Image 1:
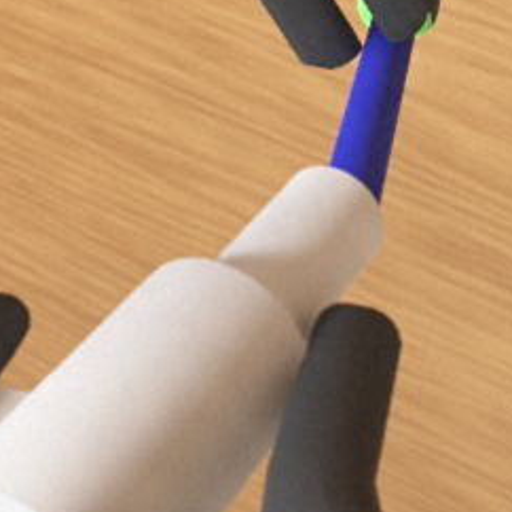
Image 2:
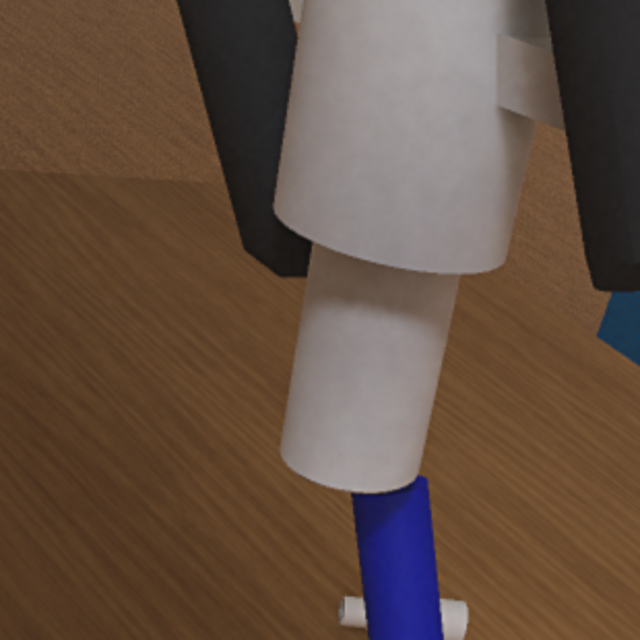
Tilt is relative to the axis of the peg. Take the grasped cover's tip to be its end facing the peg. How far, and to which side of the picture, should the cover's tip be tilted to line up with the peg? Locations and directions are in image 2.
15° to the right
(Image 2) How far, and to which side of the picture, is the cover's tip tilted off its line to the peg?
15° to the left
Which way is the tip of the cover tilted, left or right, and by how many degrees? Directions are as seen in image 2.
Left, 15 degrees
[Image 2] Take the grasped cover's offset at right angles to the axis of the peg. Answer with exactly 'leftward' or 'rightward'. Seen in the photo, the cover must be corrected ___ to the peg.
rightward
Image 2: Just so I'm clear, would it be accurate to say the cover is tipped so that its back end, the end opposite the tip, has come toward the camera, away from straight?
Yes
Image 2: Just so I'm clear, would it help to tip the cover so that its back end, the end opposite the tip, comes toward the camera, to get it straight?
No
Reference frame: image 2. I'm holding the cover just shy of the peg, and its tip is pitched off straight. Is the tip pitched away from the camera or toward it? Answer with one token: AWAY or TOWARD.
AWAY
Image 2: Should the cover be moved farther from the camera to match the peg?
Yes
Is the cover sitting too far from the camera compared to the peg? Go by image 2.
No
